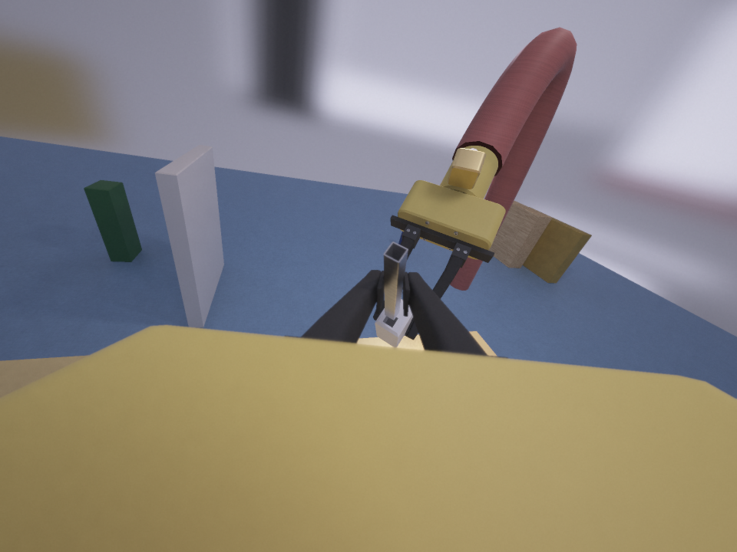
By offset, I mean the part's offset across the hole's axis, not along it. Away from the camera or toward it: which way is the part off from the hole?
away
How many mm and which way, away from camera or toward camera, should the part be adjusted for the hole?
3 mm toward the camera.
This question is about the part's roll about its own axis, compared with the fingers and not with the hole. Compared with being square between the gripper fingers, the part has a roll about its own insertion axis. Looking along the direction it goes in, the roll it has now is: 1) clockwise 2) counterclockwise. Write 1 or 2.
1
